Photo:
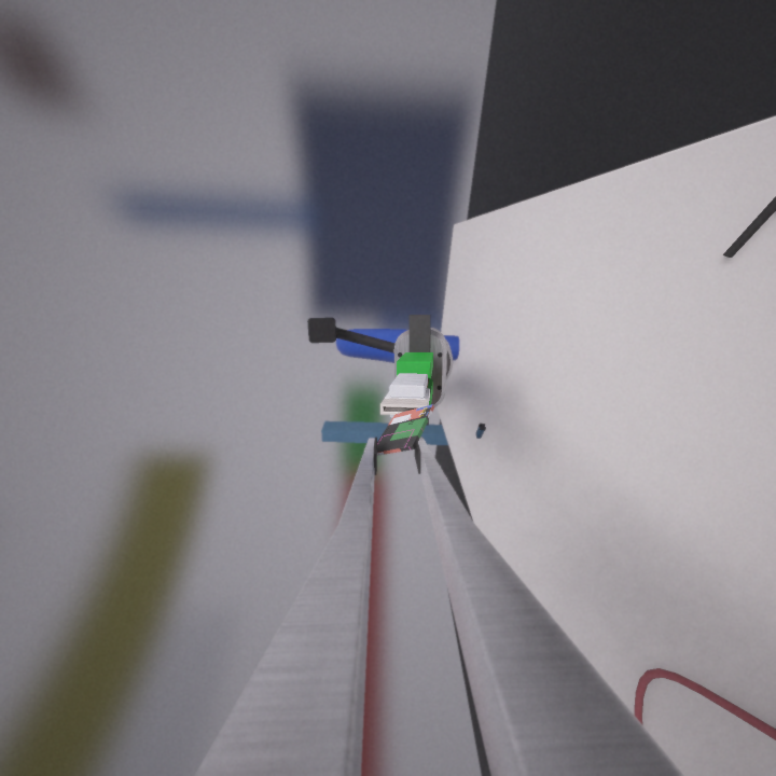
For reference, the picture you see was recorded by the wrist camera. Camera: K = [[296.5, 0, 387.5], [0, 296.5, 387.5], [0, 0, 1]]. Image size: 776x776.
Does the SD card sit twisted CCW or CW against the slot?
It sits twisted 25° CCW.
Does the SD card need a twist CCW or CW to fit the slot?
It needs a 25° twist CW.
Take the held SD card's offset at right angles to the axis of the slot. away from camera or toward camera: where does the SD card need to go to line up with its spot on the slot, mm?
away from camera, 9.2 mm
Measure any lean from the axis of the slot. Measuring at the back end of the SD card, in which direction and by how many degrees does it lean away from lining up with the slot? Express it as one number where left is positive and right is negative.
+7°
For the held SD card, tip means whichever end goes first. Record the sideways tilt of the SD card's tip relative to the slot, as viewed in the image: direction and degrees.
Right, 7°
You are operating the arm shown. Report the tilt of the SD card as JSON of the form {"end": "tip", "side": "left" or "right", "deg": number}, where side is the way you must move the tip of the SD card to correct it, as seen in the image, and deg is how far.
{"end": "tip", "side": "left", "deg": 7}
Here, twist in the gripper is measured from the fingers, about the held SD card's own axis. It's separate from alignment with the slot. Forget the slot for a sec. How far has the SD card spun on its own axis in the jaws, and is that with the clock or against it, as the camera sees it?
31 degrees against the clock
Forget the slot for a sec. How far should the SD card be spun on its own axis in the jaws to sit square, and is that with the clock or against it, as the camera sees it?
31 degrees with the clock
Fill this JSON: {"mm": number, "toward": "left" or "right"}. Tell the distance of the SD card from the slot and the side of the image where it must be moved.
{"mm": 5.8, "toward": "left"}
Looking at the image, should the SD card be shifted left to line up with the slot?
Yes
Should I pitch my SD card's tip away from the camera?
Yes.
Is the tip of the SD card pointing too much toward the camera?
Yes
